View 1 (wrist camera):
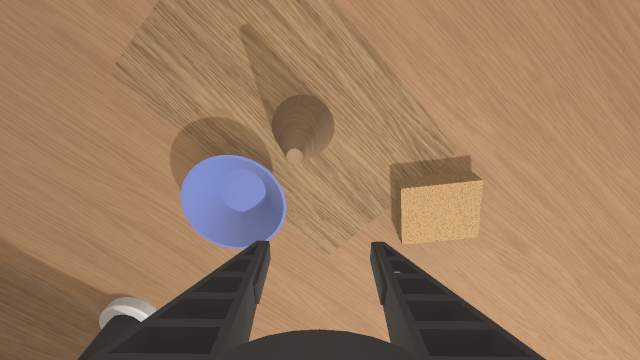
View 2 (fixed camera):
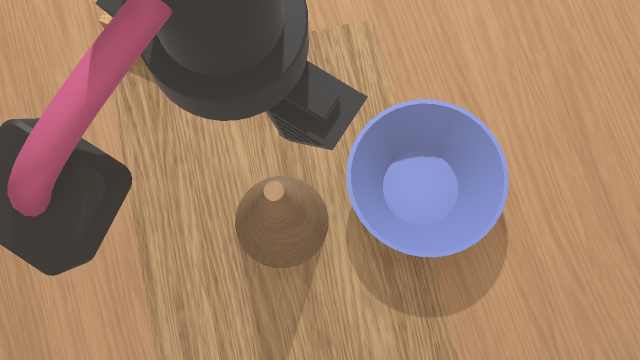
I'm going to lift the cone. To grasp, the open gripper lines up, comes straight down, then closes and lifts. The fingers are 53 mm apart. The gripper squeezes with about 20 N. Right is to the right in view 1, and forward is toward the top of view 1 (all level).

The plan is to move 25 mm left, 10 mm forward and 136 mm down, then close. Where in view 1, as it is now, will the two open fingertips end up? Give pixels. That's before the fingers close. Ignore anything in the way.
[266, 154] and [322, 155]

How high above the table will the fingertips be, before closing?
97 mm

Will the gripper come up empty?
No
